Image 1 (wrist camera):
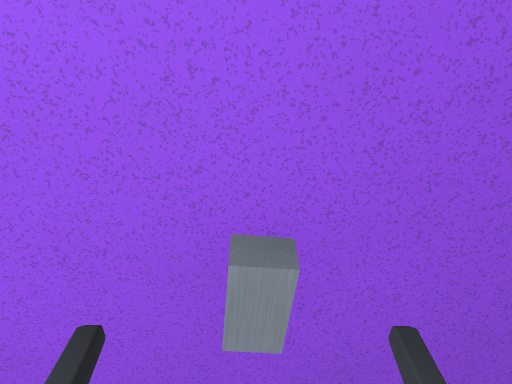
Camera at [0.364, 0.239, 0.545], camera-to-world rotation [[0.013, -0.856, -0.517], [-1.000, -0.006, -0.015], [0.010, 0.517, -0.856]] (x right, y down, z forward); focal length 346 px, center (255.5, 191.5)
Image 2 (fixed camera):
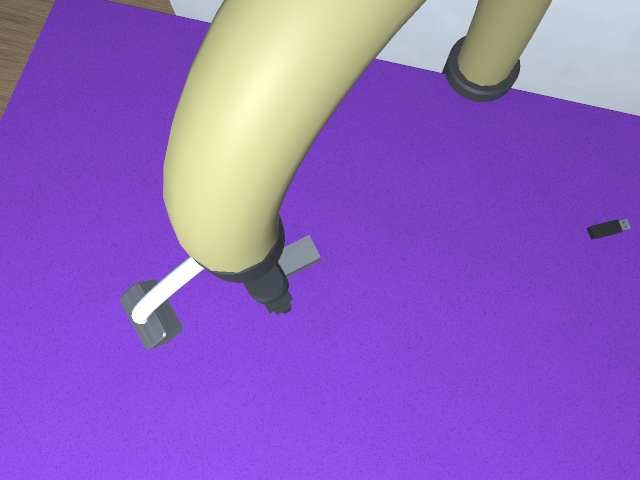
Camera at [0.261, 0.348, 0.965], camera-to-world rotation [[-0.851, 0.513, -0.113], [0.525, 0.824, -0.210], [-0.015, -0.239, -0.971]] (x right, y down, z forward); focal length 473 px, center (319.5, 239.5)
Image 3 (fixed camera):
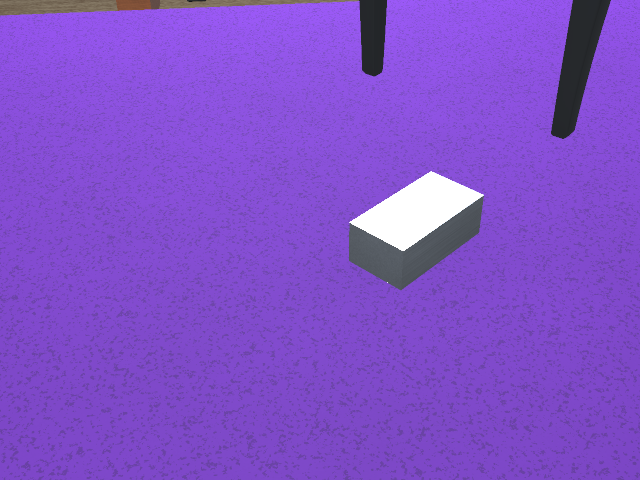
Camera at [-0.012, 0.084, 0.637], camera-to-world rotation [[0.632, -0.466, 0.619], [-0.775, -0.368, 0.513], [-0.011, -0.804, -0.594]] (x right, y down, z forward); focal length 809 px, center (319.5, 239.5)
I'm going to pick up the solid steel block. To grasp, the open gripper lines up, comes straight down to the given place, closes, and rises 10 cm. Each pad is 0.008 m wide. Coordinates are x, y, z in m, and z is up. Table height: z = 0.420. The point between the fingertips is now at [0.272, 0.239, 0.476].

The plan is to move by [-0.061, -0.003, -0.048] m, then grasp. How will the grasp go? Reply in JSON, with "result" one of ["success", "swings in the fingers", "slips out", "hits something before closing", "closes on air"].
{"result": "success"}

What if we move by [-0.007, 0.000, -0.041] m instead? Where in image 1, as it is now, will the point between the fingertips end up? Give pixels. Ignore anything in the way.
[249, 256]

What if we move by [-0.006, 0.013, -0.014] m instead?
[210, 307]
